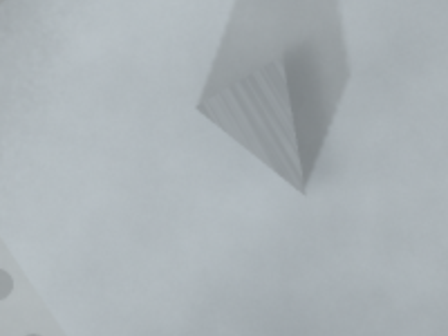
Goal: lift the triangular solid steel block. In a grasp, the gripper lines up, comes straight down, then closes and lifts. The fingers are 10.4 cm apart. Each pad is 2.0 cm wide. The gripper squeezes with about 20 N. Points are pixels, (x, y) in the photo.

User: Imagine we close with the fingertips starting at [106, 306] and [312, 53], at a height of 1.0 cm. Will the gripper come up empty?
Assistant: No
